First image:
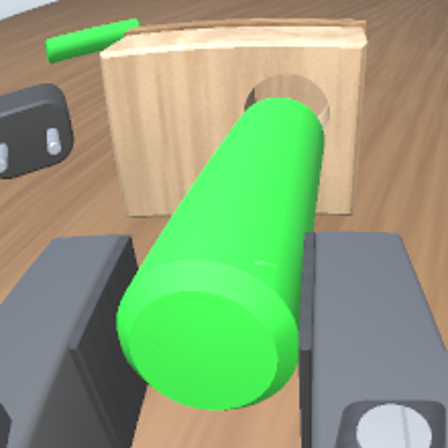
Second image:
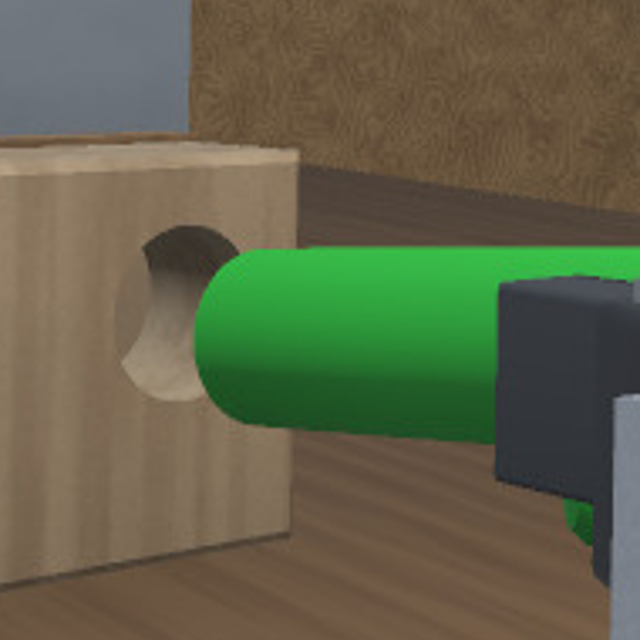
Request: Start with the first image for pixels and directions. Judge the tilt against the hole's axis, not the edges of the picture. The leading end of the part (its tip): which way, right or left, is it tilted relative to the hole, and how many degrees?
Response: Right, 2.9°

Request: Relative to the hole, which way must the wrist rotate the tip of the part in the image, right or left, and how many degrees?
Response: Left, 2.9 degrees

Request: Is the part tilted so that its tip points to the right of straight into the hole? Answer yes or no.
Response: yes

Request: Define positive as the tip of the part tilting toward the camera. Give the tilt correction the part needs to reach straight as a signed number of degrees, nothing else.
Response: 4.4

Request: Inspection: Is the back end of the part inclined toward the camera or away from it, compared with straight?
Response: The back end is inclined 4.4° toward the camera.

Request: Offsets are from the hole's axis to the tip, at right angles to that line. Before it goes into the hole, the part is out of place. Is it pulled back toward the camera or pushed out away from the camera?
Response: Pushed out

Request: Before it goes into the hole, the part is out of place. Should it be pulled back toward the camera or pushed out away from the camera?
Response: Pulled back

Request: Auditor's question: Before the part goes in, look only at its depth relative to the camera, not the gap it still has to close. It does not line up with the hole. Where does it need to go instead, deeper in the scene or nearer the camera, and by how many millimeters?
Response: Nearer the camera, 1.3 mm
